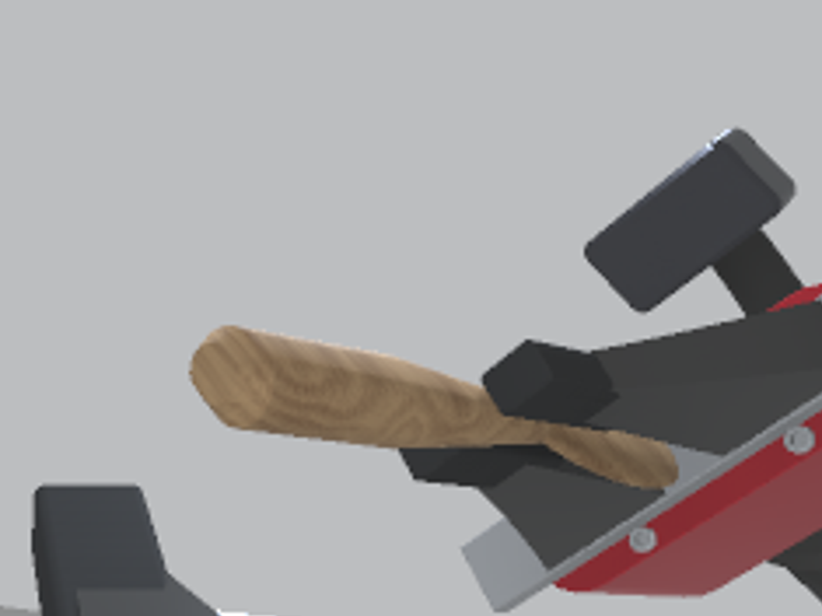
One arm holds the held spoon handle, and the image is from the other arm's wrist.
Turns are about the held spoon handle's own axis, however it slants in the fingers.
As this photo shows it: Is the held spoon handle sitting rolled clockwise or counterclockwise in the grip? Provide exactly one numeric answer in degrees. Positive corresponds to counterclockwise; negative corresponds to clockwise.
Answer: 13
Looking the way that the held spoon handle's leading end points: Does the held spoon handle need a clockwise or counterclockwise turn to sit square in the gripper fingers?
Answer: counterclockwise
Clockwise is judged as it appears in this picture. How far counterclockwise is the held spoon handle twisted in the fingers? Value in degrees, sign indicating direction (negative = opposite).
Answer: 13
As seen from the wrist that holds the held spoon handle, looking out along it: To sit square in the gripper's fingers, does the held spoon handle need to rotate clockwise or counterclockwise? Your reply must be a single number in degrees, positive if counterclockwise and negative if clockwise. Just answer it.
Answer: 13
